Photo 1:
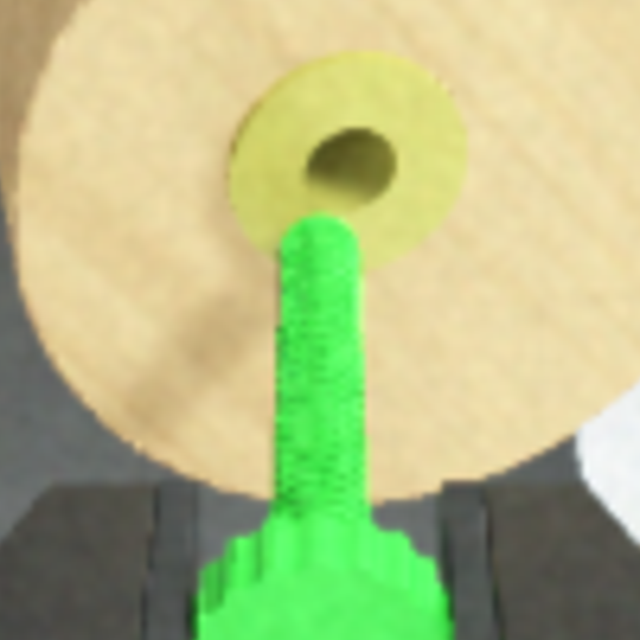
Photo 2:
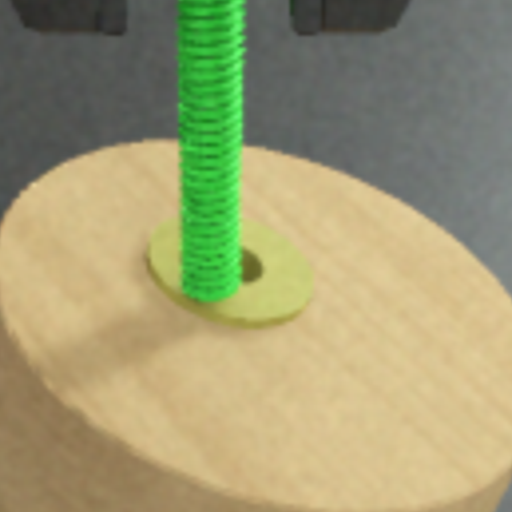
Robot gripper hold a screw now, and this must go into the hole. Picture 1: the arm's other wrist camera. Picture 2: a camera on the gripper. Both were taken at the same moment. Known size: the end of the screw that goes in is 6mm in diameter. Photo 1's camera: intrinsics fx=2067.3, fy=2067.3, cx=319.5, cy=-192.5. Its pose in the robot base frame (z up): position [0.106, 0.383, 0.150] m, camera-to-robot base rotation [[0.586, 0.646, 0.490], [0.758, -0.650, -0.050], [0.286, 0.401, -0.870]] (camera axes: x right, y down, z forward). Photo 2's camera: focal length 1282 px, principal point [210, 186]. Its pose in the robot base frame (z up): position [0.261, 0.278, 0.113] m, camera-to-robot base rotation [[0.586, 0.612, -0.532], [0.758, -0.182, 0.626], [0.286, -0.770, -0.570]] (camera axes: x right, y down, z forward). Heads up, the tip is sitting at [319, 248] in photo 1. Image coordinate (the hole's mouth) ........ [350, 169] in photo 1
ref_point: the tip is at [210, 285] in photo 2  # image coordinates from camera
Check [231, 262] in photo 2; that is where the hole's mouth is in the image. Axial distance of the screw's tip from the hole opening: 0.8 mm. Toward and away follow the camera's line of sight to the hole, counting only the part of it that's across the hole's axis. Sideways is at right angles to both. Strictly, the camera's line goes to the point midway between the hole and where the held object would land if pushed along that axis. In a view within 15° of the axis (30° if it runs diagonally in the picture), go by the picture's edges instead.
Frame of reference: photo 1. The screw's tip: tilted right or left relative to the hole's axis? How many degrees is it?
Right, 13°
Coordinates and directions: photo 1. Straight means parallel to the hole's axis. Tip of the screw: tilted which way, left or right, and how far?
13° to the right
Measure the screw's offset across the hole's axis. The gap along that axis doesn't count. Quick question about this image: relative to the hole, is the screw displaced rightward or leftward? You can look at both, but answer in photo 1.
It's displaced leftward.
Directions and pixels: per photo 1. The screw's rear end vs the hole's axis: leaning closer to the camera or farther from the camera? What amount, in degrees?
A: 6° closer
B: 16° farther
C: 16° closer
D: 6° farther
A
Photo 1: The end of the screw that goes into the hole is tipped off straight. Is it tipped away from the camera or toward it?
away
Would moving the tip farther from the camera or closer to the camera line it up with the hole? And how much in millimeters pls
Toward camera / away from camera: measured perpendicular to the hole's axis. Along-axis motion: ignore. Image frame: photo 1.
Closer, 4 mm
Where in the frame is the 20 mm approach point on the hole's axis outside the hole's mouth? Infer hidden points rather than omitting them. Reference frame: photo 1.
[432, 332]
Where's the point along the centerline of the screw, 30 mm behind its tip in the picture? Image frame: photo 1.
[319, 530]
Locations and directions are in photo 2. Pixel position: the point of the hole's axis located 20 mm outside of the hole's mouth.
[284, 98]
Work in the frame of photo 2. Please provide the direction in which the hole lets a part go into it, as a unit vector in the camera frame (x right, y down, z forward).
[-0.24, 0.81, 0.53]
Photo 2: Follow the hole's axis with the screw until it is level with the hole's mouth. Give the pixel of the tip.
[208, 291]
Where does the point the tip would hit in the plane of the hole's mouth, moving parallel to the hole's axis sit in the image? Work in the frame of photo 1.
[317, 242]
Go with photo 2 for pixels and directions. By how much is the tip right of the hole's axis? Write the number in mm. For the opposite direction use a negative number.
-1
